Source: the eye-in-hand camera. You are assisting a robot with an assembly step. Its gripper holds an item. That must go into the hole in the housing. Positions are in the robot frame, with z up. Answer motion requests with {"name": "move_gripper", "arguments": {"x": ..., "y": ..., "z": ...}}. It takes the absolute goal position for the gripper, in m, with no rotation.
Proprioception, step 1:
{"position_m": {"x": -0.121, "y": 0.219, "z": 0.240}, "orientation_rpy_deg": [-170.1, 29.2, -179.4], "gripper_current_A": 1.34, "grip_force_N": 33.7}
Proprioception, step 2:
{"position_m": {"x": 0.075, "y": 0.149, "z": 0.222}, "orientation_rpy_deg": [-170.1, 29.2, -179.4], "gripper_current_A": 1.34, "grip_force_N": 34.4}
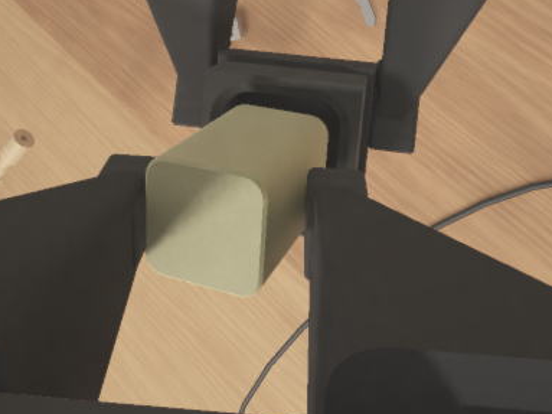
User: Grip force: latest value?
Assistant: 34.4 N

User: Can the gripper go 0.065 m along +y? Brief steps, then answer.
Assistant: Now at {"x": 0.075, "y": 0.149, "z": 0.222}
Move by {"x": 0.000, "y": 0.065, "z": 0.000}
x: 0.075 + 0.000 = 0.075
y: 0.149 + 0.065 = 0.214
z: 0.222 + 0.000 = 0.222
Final answer: {"name": "move_gripper", "arguments": {"x": 0.075, "y": 0.214, "z": 0.222}}

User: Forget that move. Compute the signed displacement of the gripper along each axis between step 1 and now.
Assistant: {"x": 0.196, "y": -0.070, "z": -0.018}
